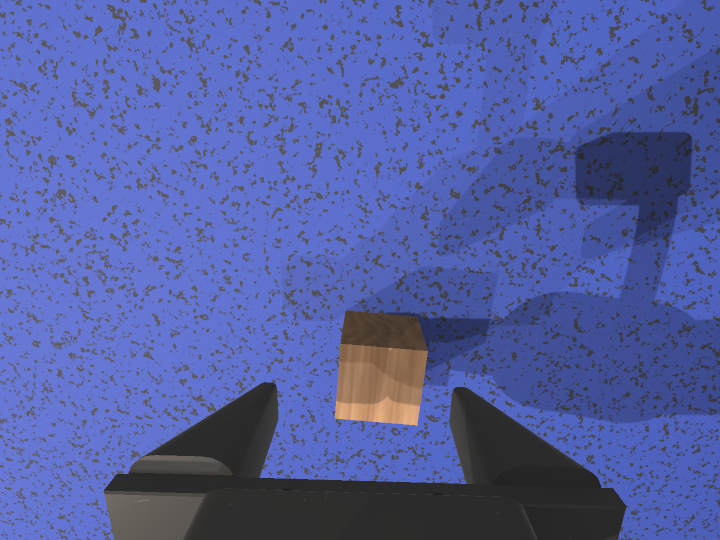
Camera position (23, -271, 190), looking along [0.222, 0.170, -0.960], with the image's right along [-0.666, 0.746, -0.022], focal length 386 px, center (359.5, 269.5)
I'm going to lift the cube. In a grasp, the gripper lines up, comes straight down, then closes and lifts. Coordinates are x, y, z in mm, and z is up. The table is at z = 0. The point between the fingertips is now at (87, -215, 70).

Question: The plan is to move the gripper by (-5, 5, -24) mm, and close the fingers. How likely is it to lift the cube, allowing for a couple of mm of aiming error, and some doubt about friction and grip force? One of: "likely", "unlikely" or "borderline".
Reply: unlikely

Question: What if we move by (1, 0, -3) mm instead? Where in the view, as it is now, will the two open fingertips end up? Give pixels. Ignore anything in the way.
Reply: (278, 398) and (446, 403)

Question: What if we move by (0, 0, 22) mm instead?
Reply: (261, 445) and (465, 451)

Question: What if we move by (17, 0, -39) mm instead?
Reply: (274, 374) and (407, 377)

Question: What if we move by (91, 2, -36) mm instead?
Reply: (185, 476) and (308, 479)
